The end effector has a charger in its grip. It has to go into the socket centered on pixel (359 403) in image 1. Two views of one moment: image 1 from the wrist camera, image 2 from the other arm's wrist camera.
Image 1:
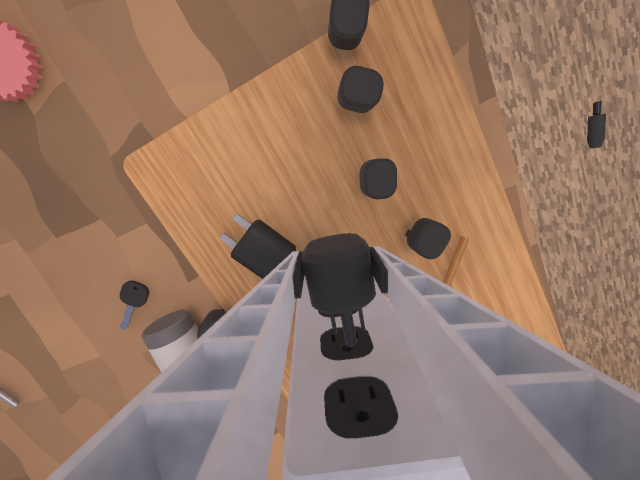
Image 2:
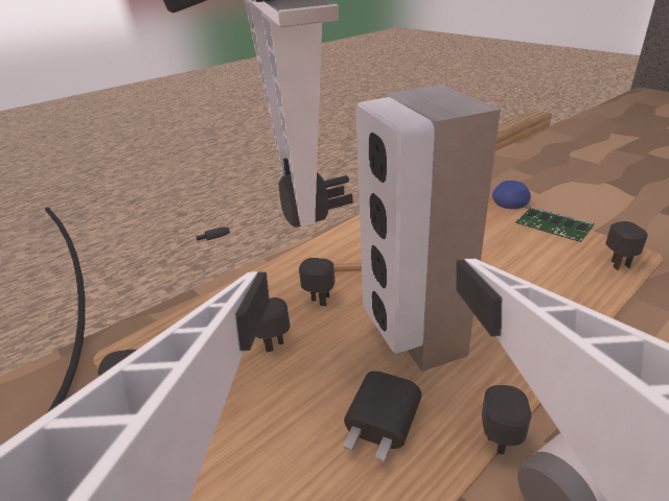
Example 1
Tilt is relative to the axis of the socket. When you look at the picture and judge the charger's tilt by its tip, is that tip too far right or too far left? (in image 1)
The tip is too far right.

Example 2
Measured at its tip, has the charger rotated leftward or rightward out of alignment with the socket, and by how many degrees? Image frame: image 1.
Rightward, 4°

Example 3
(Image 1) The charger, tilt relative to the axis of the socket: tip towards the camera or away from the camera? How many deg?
0°

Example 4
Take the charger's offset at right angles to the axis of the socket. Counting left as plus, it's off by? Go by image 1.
1.0 mm

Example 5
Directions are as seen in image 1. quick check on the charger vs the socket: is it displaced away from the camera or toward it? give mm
away from the camera, 16.0 mm

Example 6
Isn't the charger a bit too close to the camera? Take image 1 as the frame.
No
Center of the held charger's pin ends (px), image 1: [350, 335]
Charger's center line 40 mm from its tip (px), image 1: [334, 249]
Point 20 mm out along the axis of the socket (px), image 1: [355, 360]
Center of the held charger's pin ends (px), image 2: [348, 187]
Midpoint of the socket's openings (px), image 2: [377, 157]
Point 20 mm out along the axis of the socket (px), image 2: [347, 163]
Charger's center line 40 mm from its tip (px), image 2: [289, 201]
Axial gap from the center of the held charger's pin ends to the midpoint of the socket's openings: 20.3 mm
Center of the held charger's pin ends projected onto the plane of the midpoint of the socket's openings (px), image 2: [377, 180]
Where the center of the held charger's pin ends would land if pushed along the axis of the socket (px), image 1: [353, 375]

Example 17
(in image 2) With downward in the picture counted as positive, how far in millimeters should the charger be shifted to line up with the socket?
-14.2 mm

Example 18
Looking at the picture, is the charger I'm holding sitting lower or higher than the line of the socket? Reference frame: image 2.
lower
